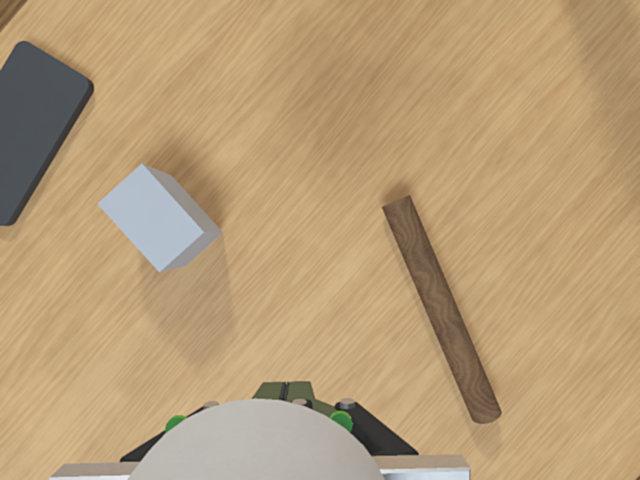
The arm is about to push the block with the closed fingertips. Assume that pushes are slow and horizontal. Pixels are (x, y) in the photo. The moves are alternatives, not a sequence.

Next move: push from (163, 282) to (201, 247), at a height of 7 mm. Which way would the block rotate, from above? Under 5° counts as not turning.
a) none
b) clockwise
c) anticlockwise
c

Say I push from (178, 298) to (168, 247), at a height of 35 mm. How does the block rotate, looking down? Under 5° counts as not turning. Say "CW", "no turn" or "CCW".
no turn

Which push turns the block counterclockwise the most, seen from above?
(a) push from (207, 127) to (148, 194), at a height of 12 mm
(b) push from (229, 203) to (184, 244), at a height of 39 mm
(a)
